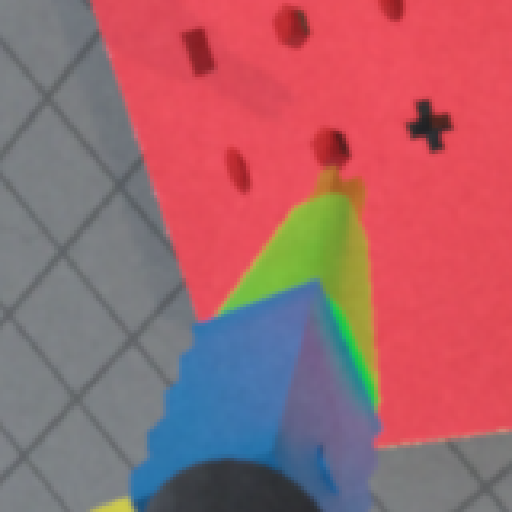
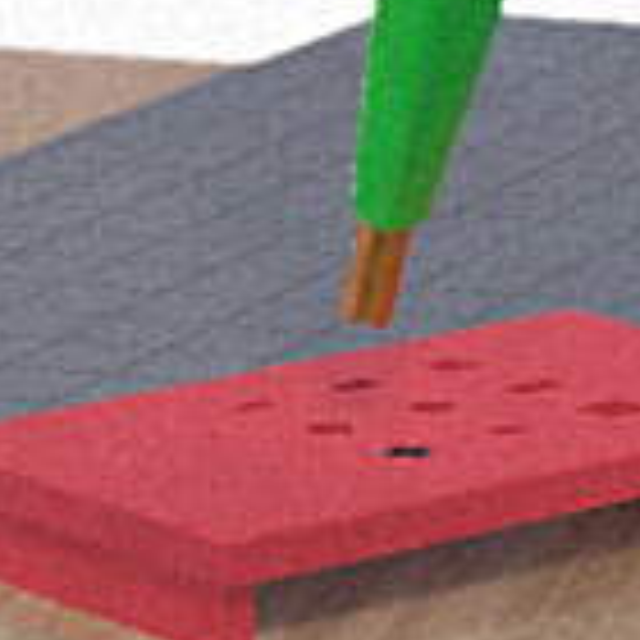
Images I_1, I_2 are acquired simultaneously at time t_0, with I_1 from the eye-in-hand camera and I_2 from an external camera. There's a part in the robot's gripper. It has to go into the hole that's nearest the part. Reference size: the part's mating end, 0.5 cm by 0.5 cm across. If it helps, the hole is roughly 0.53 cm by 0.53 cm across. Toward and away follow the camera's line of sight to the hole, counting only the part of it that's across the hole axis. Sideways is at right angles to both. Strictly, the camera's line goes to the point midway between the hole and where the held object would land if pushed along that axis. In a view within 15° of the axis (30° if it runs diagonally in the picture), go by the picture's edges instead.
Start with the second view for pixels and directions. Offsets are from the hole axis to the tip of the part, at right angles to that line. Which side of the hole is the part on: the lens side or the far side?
the far side
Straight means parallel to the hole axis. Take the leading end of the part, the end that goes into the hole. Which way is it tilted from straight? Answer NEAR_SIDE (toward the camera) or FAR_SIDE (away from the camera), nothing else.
FAR_SIDE
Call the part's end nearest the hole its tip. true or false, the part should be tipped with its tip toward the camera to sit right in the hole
true
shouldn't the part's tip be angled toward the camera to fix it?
yes
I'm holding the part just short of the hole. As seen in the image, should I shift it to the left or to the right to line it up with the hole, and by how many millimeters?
To the right, 3.6 mm
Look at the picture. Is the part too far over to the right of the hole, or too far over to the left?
left
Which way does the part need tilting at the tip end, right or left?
Right
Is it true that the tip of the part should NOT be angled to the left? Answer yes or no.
yes
